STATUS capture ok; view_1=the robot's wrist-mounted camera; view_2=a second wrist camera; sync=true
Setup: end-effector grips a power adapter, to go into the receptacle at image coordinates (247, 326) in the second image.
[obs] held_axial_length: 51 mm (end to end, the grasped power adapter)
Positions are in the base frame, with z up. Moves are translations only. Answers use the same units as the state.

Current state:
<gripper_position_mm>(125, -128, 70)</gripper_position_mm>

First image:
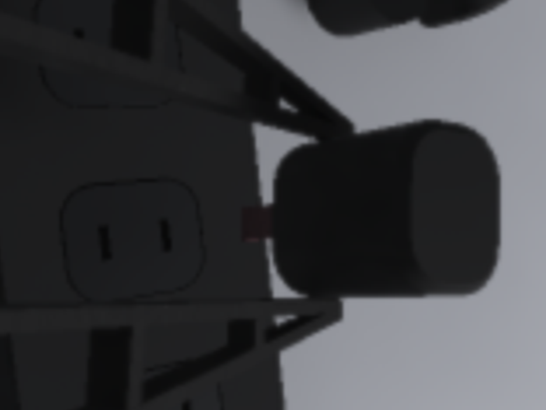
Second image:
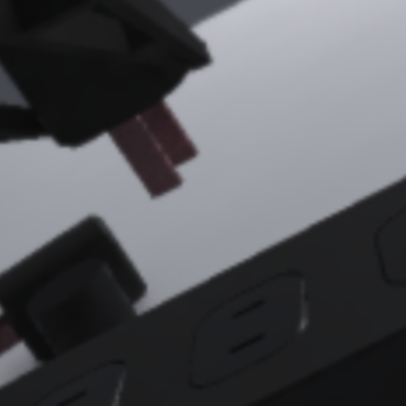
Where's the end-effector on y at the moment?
-128 mm
